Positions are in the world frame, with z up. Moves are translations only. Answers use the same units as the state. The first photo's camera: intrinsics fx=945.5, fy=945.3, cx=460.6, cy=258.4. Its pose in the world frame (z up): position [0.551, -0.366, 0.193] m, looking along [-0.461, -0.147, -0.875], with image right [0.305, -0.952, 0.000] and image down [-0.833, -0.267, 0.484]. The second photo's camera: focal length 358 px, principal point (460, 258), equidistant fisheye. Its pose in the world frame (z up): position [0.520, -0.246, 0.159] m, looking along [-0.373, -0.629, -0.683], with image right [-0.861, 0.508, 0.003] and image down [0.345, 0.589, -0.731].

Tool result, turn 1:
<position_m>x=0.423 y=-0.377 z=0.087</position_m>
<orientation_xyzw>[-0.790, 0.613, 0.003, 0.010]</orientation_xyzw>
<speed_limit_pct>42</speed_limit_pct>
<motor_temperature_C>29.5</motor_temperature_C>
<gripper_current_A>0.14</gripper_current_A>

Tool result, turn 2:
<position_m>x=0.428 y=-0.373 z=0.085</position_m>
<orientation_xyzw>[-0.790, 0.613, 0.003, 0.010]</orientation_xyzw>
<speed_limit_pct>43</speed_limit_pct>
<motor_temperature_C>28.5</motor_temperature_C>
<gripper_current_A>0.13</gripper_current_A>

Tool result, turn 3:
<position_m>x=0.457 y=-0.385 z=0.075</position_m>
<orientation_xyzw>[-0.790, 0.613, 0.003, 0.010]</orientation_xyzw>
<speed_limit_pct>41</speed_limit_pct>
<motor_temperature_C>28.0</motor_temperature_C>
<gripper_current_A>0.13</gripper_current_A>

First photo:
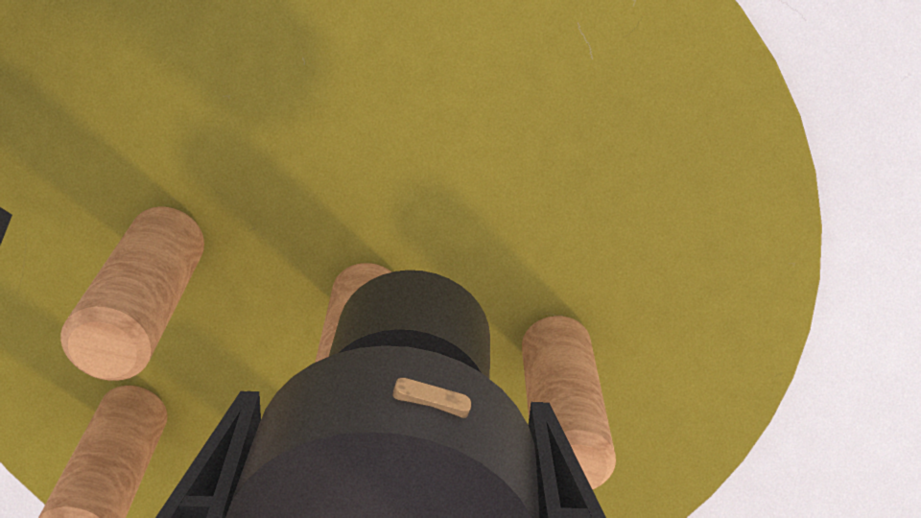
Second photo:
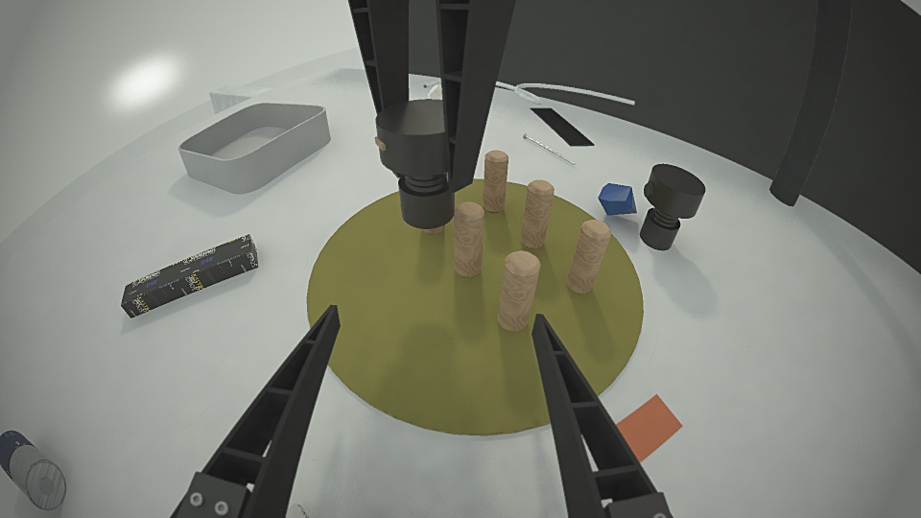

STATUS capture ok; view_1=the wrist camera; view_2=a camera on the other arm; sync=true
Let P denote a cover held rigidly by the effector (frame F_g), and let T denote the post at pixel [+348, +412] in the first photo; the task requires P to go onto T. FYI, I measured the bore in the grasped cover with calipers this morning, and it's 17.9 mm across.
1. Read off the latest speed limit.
41%
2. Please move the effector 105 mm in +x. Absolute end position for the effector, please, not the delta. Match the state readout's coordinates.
x=0.562 y=-0.385 z=0.075
